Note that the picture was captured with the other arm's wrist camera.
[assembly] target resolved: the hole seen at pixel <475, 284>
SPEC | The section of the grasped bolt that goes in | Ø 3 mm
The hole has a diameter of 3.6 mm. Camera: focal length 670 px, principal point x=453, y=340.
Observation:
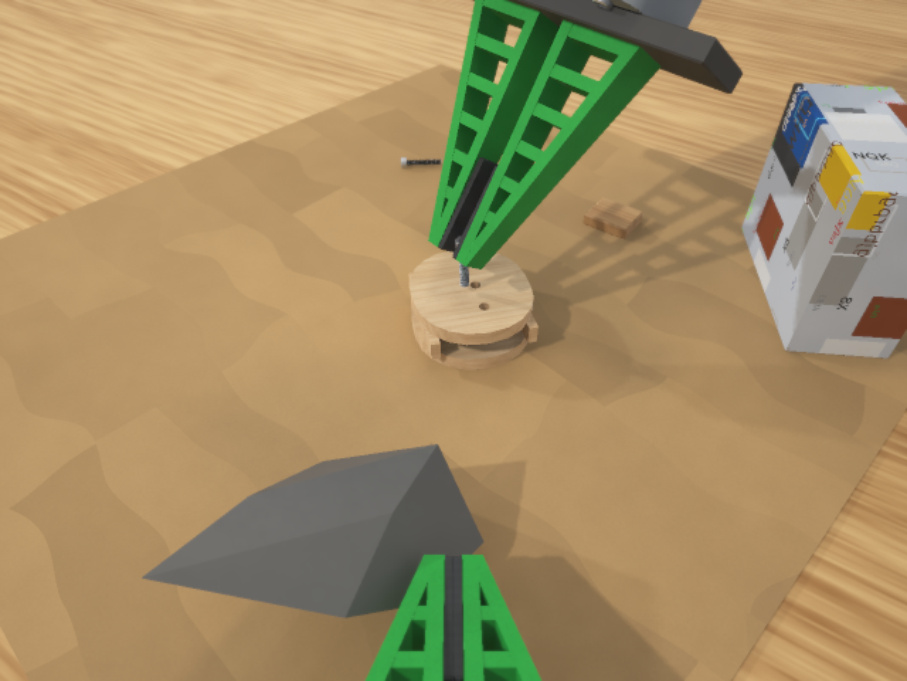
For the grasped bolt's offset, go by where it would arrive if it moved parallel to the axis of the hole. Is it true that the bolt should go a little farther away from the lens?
Yes
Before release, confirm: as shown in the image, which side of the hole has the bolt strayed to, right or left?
Left
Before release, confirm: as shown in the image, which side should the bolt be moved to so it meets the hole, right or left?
Right
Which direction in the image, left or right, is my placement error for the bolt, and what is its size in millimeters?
Left, 3.5 mm
